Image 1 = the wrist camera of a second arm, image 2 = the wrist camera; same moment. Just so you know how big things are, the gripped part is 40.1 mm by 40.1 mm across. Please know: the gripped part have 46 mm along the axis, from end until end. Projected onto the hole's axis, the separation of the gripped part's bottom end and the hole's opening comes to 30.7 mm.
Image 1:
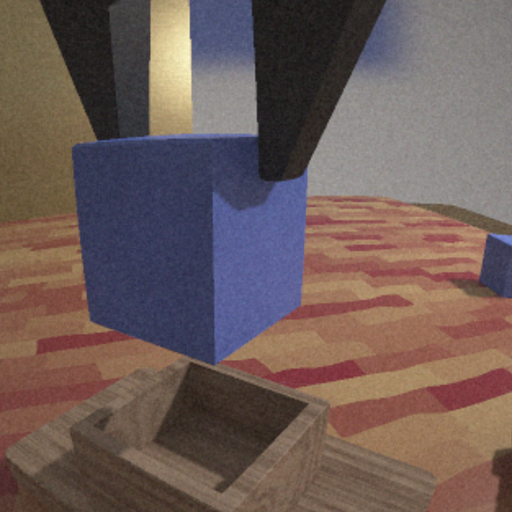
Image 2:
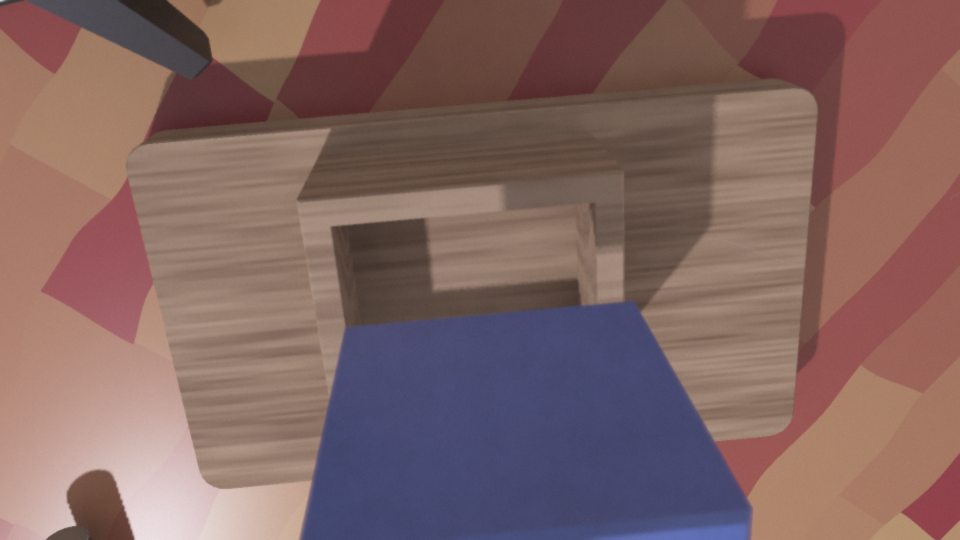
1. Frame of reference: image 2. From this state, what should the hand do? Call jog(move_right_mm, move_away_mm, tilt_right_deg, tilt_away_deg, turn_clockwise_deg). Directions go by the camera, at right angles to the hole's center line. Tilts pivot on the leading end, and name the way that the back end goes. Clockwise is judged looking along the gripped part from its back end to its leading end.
jog(-1.9, -1.6, 0, 0, 0)
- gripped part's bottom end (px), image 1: (198, 315)
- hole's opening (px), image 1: (203, 415)
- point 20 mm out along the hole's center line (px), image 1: (201, 355)
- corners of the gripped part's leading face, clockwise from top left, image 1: (94, 323), (187, 281), (296, 308), (214, 365)
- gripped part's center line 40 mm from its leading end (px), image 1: (193, 161)
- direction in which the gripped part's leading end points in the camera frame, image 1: [0.02, 0.88, 0.47]
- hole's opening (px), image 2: (473, 333)
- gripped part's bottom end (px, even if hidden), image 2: (499, 433)
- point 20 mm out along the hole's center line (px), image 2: (480, 389)
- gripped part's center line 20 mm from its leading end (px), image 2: (511, 523)
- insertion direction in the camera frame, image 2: [-0.06, -0.37, 0.93]
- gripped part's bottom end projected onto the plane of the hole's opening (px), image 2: (485, 340)
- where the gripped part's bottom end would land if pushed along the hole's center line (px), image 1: (201, 410)
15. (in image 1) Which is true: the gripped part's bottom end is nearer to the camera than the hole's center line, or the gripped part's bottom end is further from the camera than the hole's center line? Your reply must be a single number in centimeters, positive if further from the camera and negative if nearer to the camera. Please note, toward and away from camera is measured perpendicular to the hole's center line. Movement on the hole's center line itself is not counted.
0.2
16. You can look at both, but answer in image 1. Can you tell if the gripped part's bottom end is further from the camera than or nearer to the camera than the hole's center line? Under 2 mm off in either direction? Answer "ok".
further
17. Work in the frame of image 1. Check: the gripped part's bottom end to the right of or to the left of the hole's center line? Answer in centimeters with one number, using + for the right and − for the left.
-0.1
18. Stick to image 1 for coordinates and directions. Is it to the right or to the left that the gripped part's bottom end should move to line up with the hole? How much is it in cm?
right, 0.1 cm
